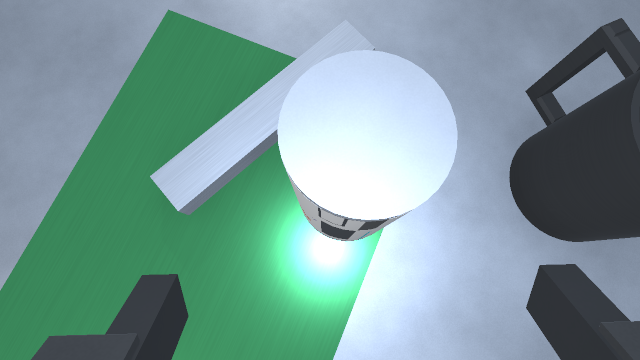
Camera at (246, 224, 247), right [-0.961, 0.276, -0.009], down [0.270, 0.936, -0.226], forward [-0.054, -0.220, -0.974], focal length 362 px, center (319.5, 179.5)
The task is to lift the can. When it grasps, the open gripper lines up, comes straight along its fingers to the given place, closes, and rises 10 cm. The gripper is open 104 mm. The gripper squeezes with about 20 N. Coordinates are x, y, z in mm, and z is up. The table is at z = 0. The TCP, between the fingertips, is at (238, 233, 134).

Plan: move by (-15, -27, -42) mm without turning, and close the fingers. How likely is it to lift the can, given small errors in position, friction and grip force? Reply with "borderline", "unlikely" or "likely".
unlikely
